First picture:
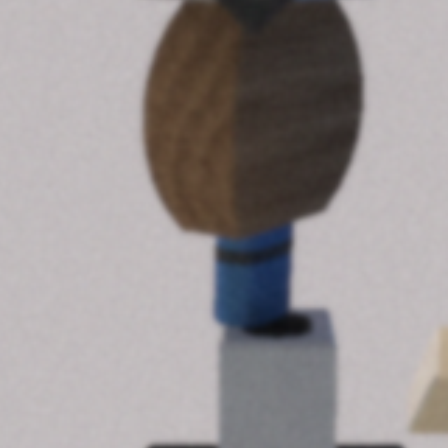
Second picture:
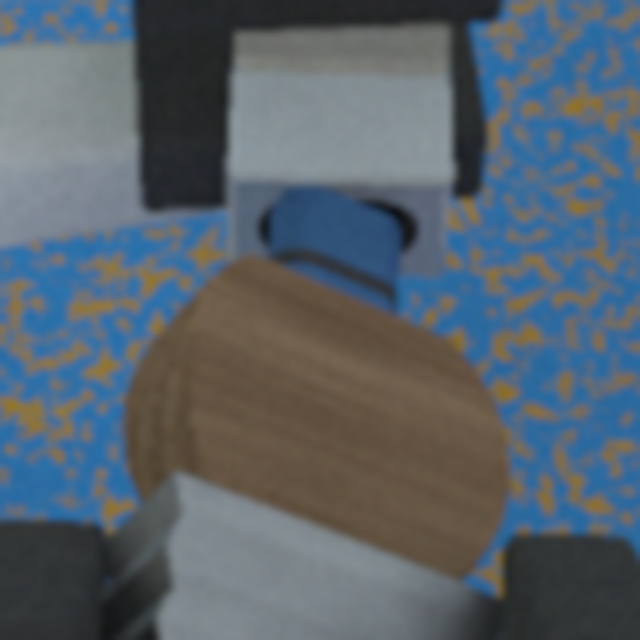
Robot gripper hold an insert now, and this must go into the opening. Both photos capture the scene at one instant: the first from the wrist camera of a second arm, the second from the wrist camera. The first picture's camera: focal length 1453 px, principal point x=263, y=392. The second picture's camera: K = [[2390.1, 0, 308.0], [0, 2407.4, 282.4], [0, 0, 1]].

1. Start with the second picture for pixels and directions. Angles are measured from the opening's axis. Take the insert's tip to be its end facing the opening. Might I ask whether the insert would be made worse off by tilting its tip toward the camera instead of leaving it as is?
Yes
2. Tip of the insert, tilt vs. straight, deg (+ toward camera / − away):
2°
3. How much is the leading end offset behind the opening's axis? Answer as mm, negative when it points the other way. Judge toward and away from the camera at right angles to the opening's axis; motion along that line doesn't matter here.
-2
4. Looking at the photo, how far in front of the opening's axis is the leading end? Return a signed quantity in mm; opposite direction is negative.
+2
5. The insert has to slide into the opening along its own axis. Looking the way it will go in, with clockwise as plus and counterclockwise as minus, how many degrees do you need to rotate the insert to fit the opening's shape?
-30°
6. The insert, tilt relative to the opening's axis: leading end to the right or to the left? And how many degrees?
right, 3 deg
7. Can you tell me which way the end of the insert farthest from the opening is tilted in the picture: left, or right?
Left
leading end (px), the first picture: x=252, y=315
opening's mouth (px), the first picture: x=276, y=324
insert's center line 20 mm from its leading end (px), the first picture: x=261, y=61
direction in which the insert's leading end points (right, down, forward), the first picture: [-0.04, 0.95, 0.31]
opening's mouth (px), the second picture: x=338, y=230
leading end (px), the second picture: x=338, y=217
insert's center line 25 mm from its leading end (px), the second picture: x=307, y=577
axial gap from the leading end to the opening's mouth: 1 mm
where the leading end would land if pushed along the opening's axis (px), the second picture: x=338, y=208
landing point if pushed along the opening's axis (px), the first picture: x=252, y=324
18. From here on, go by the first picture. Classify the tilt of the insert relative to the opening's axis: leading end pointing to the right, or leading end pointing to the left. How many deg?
left, 2 deg
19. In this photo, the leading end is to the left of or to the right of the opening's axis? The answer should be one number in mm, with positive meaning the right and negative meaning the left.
-2
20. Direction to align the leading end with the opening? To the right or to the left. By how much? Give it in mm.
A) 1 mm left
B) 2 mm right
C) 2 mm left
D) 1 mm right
B
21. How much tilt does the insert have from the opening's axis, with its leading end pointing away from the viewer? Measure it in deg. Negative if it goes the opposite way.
+3
